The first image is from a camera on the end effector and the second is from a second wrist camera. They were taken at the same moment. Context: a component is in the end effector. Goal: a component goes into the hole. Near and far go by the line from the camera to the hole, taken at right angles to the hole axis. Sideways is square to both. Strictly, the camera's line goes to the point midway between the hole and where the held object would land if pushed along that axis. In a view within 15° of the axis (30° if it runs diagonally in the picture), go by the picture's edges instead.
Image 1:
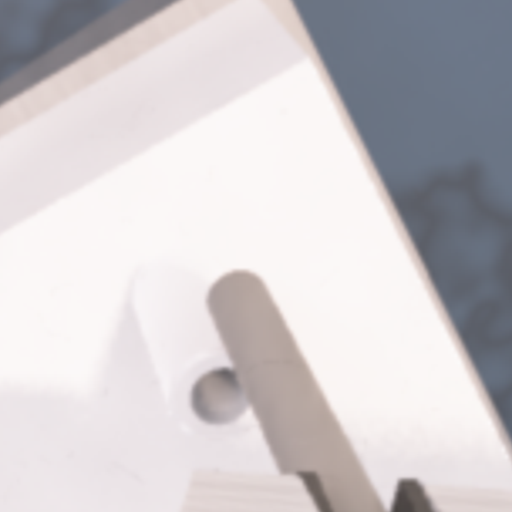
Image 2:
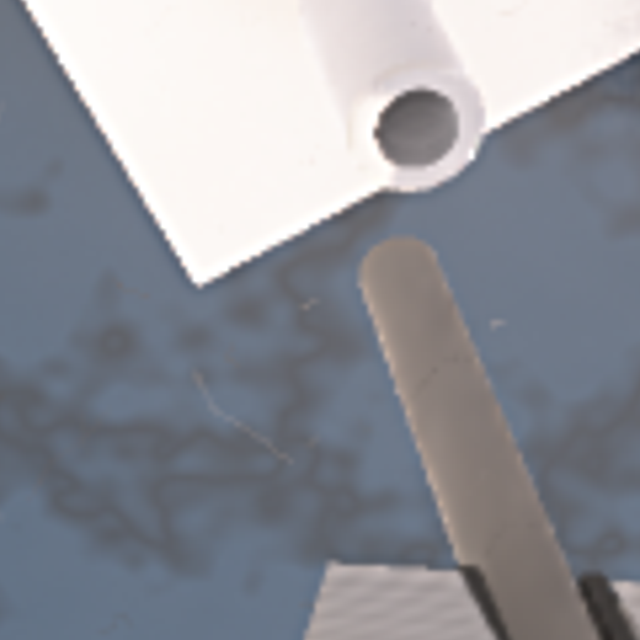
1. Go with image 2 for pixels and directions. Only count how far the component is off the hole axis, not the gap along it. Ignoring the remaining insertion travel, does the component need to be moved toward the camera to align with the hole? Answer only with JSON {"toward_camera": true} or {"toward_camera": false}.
{"toward_camera": true}

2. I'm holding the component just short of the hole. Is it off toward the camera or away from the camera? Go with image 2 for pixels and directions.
It's off away from the camera.

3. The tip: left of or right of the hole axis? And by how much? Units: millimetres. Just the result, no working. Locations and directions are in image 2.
Left, 4.2 mm

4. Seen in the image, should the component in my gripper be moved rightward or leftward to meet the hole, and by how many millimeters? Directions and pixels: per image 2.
Rightward, 4.2 mm

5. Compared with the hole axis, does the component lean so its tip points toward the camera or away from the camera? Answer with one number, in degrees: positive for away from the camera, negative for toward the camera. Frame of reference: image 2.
0.0

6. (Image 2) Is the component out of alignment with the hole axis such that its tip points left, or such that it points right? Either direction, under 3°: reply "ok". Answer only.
ok
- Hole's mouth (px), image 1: (221, 396)
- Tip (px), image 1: (237, 298)
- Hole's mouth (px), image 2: (416, 129)
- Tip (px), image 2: (398, 272)
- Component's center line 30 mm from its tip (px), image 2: (504, 543)
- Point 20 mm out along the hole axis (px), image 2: (487, 281)
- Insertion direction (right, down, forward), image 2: [-0.02, -0.56, 0.83]
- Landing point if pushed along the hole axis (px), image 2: (395, 264)
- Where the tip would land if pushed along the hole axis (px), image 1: (234, 293)

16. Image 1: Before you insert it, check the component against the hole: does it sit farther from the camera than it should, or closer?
Closer

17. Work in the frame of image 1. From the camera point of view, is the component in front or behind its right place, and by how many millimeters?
In front, 7.6 mm
